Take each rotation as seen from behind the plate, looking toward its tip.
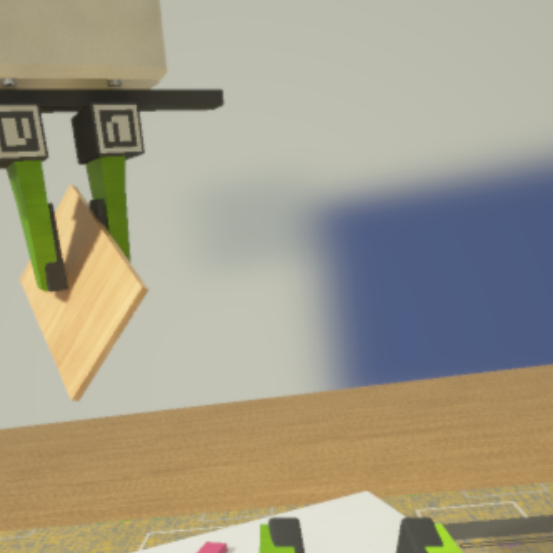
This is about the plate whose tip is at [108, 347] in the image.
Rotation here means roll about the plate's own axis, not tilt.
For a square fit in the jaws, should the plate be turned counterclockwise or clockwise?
Clockwise
